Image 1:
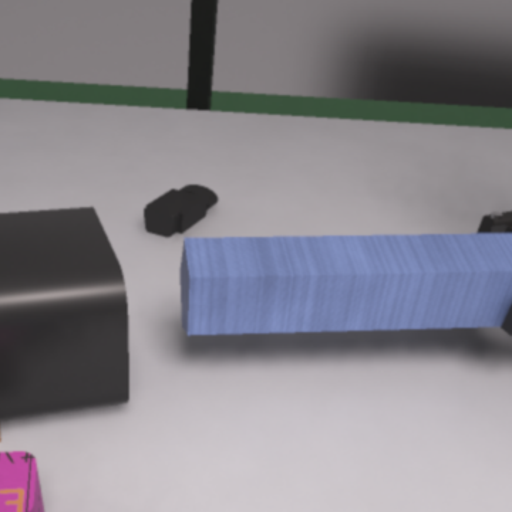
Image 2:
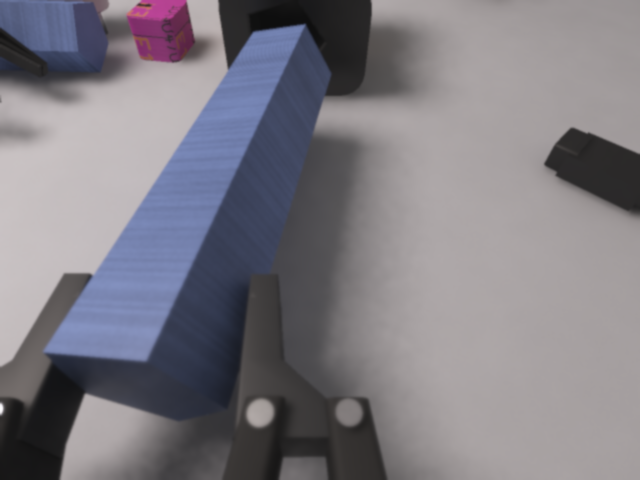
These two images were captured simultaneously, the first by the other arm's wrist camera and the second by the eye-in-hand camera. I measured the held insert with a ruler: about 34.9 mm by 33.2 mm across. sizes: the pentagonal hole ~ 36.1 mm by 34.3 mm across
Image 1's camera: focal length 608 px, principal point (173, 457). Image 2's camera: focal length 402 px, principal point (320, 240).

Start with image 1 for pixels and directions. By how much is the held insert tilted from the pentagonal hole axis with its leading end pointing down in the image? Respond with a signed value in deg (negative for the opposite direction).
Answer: -5
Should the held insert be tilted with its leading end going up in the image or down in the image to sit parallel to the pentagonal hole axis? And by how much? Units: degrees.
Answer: 5° down
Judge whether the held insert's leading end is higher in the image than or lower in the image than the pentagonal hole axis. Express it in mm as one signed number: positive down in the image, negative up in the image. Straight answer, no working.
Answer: -4.1
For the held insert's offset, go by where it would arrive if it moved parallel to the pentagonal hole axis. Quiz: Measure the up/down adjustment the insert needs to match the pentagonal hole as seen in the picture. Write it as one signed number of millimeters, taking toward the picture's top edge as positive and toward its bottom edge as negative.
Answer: -4.1 mm
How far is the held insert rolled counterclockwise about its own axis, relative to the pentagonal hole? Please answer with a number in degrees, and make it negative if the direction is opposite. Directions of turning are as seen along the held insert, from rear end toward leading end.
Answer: -5
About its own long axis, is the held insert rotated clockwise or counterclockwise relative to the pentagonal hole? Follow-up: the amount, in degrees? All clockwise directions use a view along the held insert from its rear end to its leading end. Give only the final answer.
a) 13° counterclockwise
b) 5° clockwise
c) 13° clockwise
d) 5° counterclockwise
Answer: b
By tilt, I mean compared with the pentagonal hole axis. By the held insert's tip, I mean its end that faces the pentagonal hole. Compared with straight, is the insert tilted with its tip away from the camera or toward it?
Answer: It's tilted with its tip away from the camera.
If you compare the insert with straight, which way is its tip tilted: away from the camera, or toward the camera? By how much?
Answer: Away from the camera, 9 degrees
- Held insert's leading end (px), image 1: (184, 290)
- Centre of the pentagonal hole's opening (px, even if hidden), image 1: (112, 309)
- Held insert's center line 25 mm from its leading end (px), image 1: (251, 288)
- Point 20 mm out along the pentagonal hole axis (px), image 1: (165, 303)
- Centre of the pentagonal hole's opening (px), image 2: (284, 42)
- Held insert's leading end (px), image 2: (288, 65)
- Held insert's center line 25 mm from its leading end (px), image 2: (274, 96)
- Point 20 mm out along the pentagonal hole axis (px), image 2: (282, 62)
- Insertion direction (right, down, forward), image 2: [-0.01, -0.77, 0.64]
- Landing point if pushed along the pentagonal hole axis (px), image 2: (290, 35)
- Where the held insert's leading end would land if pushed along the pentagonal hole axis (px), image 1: (110, 297)
